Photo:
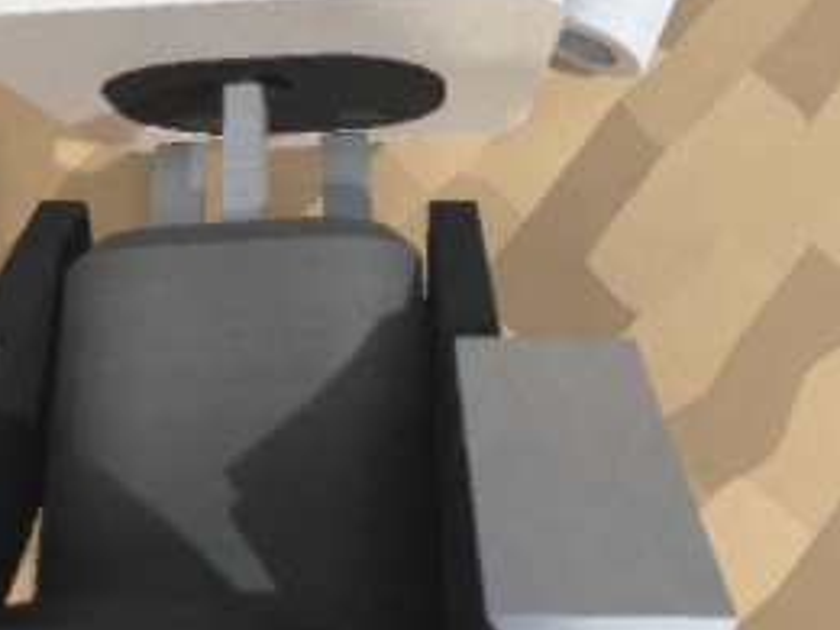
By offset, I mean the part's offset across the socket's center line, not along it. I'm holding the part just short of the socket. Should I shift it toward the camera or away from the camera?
I should shift it away from the camera.
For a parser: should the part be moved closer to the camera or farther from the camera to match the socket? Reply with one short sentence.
It should be moved farther from the camera.
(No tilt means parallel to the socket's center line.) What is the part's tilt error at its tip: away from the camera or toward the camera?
The tip is off by 7° away from the camera.
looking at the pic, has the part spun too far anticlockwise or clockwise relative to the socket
clockwise
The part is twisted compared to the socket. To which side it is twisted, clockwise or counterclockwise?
Clockwise
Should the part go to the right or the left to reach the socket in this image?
The right
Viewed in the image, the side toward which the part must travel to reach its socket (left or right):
Right
